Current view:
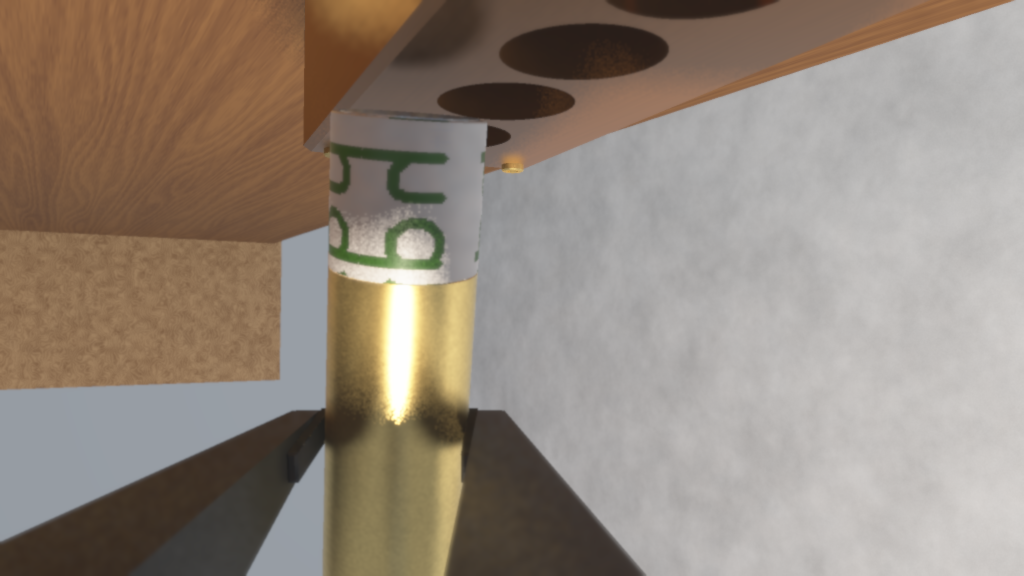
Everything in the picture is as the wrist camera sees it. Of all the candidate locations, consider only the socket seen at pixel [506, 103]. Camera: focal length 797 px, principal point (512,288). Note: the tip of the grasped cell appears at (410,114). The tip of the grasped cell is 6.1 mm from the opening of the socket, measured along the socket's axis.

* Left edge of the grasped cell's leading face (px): (332,108)
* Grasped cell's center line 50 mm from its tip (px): (396,453)
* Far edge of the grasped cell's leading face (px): (415,112)
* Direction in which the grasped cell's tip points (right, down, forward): [0.07, -0.97, -0.24]
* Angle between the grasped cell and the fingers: 94.7°
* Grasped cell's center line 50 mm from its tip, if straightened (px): (407,486)
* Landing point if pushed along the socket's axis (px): (410,69)
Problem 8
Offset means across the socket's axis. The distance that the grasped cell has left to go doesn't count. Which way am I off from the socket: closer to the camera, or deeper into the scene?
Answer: Closer to the camera.
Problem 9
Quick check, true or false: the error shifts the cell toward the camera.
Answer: True
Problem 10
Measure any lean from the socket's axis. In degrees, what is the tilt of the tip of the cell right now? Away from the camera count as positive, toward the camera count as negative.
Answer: -16.3°
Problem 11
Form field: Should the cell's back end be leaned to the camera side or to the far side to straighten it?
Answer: The back end should be leaned 16.3° to the camera side.
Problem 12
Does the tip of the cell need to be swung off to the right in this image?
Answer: No.
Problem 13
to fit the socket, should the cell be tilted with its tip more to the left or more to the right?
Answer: left
